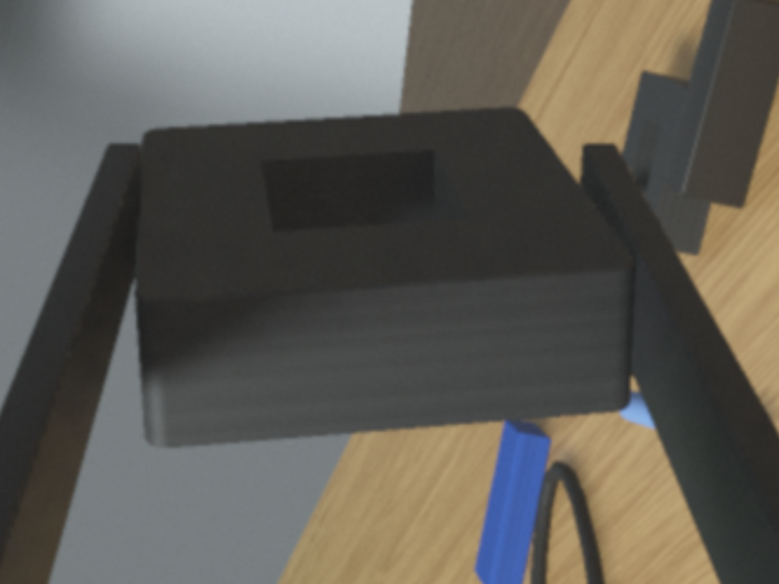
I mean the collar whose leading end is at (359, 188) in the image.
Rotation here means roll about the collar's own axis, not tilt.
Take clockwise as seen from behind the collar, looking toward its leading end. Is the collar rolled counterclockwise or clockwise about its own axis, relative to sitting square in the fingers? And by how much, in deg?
Clockwise, 6 degrees
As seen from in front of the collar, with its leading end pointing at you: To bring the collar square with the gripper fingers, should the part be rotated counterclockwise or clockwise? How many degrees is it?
Clockwise, 6 degrees
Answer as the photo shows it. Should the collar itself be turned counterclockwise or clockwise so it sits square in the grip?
Clockwise
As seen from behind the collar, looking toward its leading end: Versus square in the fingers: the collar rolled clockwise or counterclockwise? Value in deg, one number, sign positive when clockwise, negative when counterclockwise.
6
